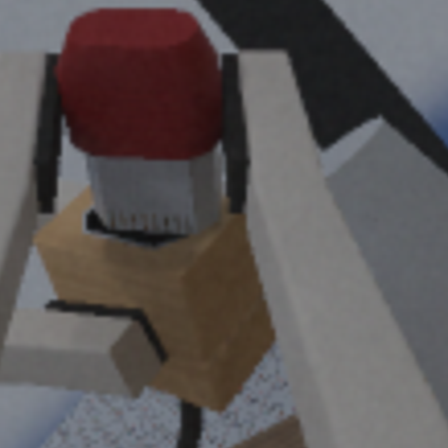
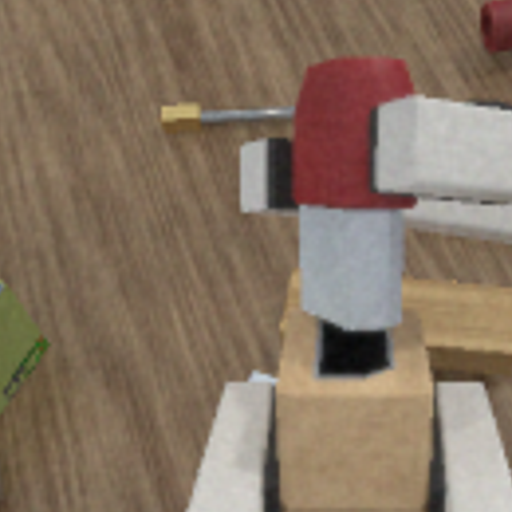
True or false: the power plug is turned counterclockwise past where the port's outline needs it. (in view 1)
True

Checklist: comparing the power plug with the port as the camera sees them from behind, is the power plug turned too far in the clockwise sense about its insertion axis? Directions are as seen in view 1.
No

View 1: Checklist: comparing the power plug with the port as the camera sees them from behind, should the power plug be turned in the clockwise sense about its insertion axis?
Yes

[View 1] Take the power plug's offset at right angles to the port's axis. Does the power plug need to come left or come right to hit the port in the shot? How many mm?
Left, 4 mm

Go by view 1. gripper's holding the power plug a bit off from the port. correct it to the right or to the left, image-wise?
to the left

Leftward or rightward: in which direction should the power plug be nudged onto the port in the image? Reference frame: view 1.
Leftward

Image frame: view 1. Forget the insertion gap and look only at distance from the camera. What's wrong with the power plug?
Too close to the camera.

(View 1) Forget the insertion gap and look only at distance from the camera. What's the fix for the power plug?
Move it away from the camera.

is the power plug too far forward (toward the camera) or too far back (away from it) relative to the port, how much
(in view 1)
too far forward, 4 mm

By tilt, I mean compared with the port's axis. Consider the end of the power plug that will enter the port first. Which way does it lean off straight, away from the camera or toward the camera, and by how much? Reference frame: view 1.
Away from the camera, 9°

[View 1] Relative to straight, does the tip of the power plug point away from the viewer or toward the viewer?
away

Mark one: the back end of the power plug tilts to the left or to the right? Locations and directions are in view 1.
right

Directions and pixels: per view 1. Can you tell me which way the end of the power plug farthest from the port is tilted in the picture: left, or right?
Right
